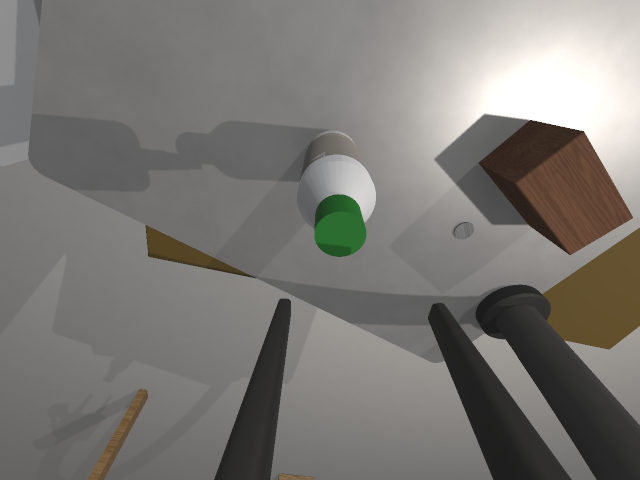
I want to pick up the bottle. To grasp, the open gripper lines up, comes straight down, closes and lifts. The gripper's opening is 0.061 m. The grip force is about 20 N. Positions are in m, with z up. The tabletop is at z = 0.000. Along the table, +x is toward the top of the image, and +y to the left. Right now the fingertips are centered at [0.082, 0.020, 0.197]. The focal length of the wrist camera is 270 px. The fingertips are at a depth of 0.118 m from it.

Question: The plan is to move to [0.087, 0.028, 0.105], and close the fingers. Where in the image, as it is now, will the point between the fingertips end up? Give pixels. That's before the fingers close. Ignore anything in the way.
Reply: [335, 210]

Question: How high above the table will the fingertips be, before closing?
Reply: 0.105 m

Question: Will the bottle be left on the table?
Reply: No.

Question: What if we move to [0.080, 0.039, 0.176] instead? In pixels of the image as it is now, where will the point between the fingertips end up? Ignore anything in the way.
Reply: [317, 282]

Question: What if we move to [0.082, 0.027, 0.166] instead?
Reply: [341, 266]
